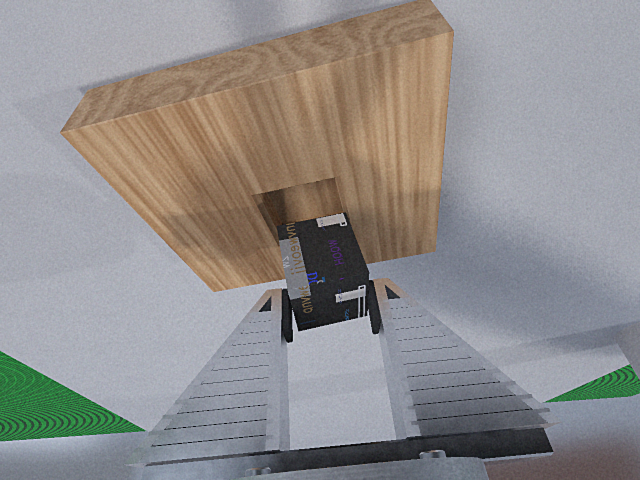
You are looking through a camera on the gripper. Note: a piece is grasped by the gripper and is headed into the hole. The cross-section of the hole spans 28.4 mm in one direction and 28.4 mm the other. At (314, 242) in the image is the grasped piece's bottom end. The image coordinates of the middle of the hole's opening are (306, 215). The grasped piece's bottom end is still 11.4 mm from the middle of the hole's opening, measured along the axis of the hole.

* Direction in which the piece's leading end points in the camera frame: [-0.21, -0.71, 0.67]
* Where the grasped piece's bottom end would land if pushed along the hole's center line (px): (312, 220)
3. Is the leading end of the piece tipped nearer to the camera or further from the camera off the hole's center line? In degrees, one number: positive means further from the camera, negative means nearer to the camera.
6
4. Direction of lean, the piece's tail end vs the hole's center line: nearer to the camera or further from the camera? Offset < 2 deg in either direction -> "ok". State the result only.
Nearer
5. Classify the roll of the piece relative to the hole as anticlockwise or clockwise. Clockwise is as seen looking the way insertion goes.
Clockwise
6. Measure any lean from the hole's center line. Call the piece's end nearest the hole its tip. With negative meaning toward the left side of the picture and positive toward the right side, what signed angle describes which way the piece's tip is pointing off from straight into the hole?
-8°
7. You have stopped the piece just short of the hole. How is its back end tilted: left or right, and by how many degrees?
Right, 8°
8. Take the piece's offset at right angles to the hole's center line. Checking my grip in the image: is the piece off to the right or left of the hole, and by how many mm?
Right, 2.5 mm
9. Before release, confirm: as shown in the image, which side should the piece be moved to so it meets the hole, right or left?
Left
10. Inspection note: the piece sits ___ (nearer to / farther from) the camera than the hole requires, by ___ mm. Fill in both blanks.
Farther from, 2.8 mm
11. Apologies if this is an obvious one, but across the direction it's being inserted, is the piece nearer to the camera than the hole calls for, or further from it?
further
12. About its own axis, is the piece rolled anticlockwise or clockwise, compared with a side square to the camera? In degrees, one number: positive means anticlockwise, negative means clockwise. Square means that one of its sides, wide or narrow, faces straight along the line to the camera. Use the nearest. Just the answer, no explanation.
-5
